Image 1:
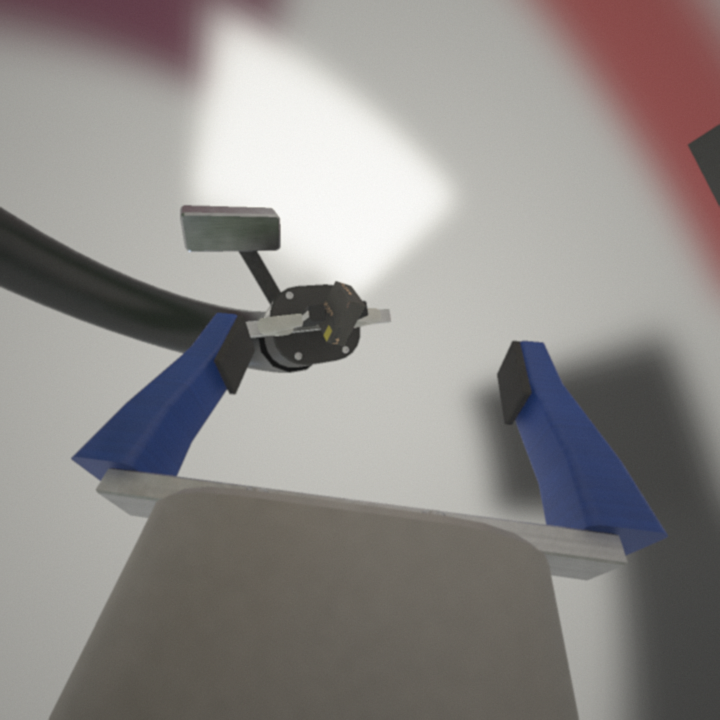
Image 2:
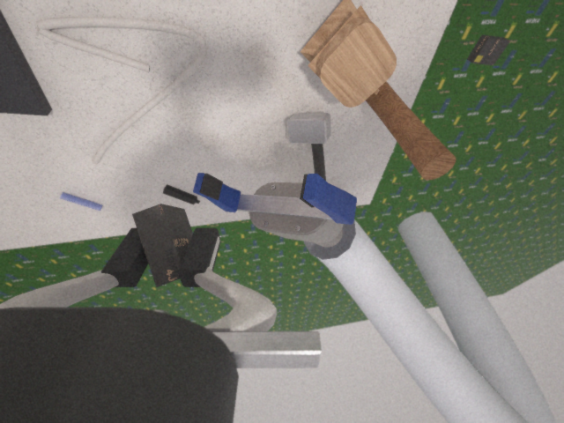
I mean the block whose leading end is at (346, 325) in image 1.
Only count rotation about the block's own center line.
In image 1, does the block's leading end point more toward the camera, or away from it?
Toward

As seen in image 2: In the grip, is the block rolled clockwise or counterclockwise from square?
Counterclockwise

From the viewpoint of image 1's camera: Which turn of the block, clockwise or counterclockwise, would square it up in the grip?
Counterclockwise
